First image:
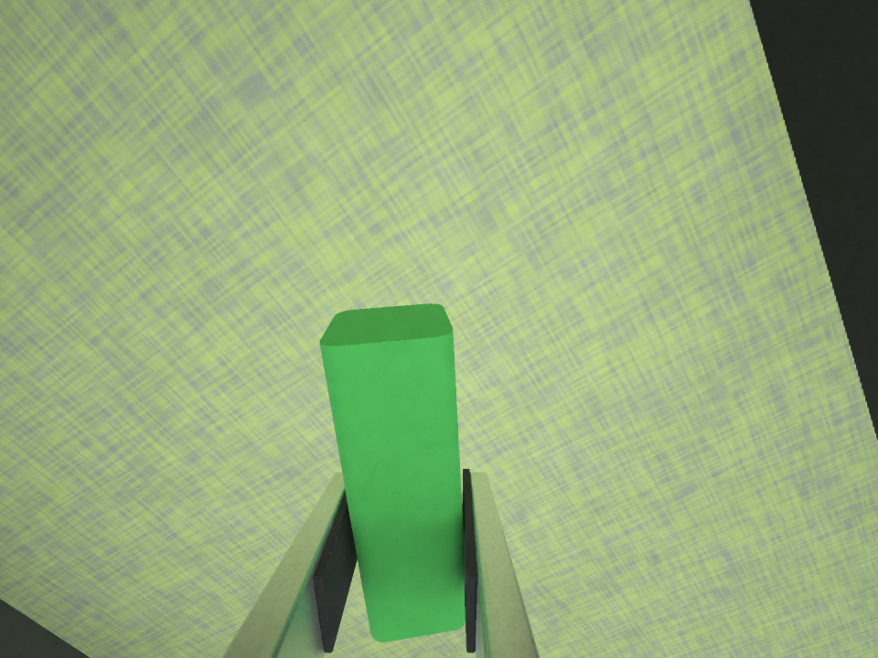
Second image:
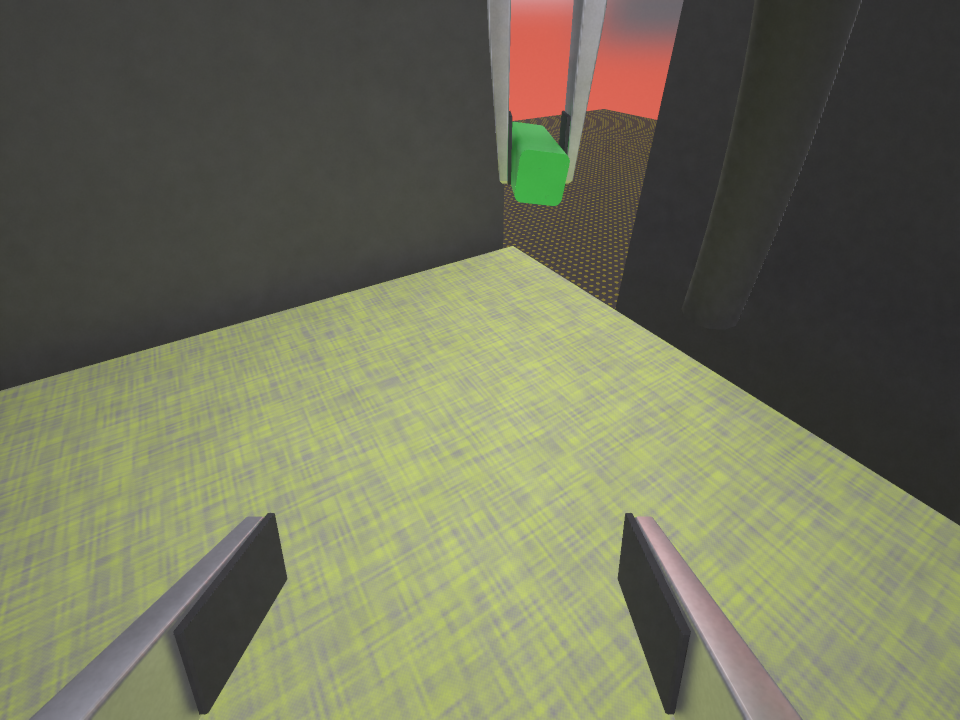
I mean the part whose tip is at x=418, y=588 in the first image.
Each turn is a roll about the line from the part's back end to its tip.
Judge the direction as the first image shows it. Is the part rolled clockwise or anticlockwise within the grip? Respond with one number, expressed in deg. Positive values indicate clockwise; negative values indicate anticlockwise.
-7.2
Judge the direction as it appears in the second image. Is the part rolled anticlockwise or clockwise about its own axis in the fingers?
clockwise
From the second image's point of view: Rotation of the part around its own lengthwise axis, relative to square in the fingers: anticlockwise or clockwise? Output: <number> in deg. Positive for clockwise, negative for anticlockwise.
7.2
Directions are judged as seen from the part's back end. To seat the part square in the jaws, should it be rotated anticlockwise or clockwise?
clockwise
